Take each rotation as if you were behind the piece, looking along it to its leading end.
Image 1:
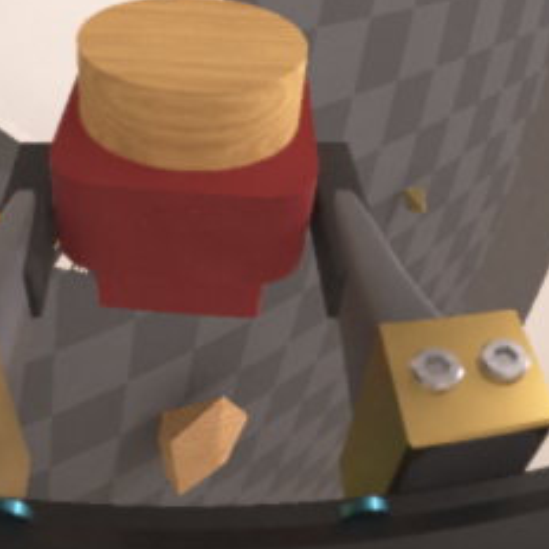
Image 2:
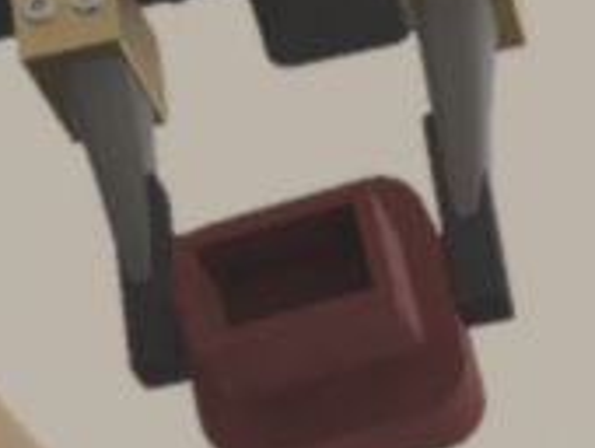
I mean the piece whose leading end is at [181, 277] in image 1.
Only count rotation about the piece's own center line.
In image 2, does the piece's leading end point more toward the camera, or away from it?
Toward
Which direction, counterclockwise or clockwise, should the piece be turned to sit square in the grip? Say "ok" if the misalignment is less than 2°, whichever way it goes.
Counterclockwise
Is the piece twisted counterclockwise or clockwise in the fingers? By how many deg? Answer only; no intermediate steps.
Clockwise, 4°
